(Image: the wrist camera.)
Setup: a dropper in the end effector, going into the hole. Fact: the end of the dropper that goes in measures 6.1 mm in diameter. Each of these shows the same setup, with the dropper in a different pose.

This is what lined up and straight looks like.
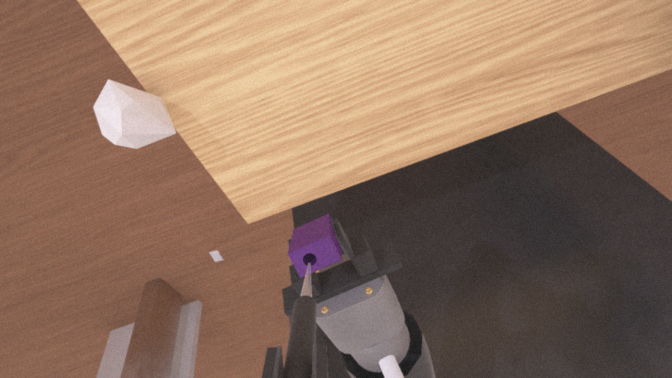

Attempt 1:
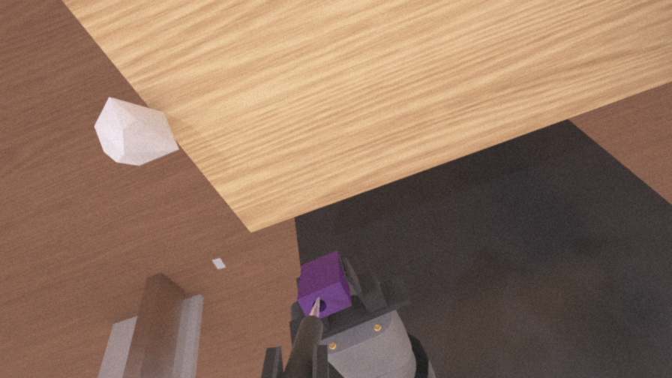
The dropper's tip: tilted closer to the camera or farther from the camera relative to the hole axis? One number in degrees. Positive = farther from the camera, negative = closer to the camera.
15

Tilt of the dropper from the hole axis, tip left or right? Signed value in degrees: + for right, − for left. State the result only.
4
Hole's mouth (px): (319, 305)
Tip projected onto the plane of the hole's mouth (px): (318, 297)
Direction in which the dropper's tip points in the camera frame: [0.02, 0.01, 1.00]

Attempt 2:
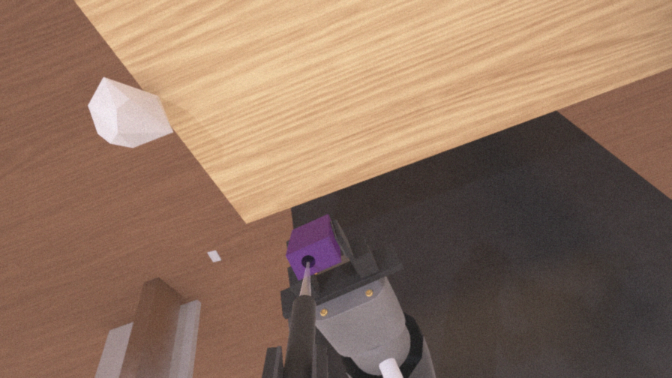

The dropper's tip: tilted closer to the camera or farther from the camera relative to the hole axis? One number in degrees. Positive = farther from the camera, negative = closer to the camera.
0

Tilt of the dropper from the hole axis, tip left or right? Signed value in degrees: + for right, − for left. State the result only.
0
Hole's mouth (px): (308, 261)
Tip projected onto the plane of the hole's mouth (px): (308, 262)
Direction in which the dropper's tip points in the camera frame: [-0.04, -0.23, 0.97]

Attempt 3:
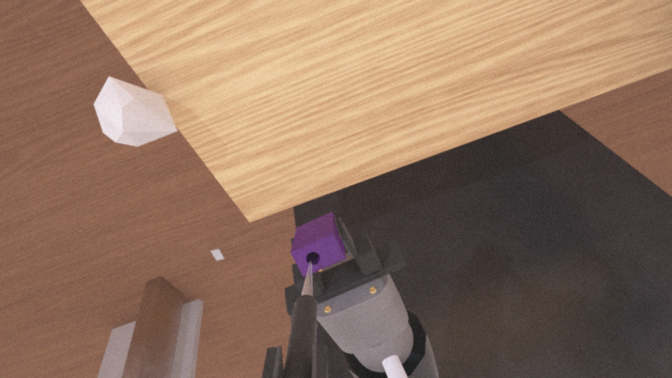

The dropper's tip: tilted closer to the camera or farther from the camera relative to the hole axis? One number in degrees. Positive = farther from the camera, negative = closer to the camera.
0

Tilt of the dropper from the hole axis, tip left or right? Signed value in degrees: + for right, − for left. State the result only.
0
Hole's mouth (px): (313, 258)
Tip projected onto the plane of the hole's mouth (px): (310, 260)
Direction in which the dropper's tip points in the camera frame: [-0.02, -0.23, 0.97]

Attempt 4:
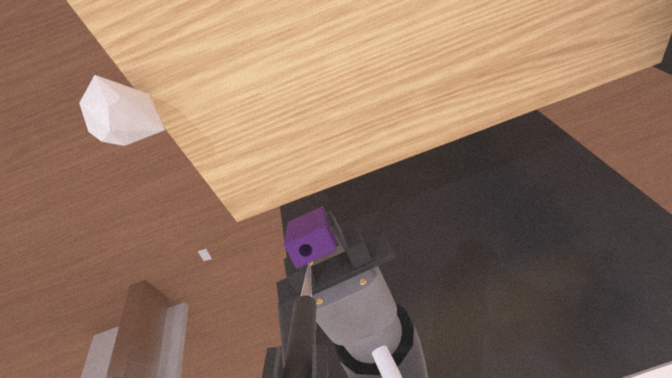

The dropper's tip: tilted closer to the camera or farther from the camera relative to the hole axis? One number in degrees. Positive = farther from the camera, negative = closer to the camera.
0

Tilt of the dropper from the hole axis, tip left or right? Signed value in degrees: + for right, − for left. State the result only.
2
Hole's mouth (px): (305, 250)
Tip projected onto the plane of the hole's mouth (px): (309, 256)
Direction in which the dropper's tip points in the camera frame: [-0.03, -0.22, 0.97]
